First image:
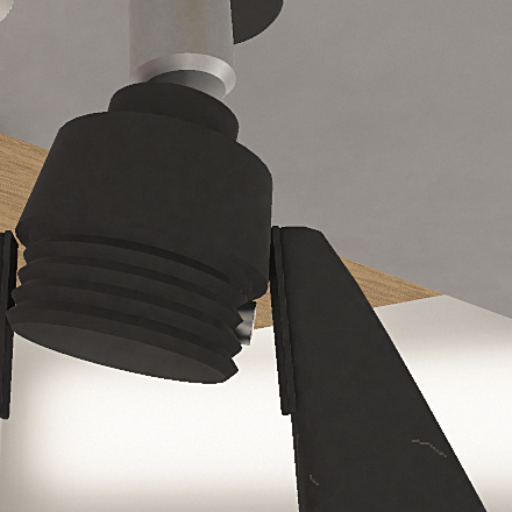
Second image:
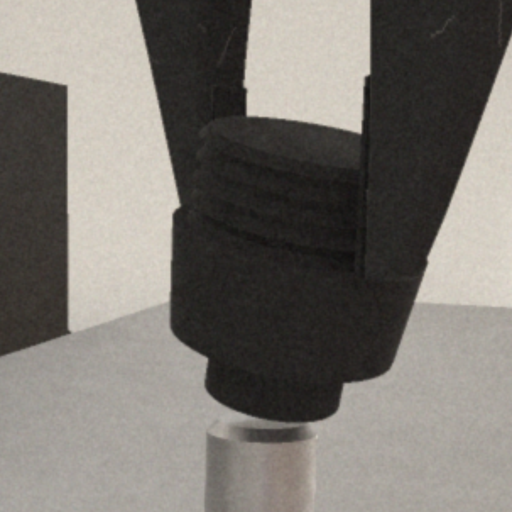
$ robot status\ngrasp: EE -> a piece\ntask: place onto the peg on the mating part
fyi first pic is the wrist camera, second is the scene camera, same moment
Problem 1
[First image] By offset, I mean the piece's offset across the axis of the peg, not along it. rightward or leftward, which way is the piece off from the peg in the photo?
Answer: leftward

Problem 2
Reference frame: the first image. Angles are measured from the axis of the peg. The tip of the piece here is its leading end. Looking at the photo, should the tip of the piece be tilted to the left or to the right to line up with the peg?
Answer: To the left.

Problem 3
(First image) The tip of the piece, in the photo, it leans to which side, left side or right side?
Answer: right

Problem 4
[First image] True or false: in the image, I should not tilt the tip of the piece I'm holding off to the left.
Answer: False
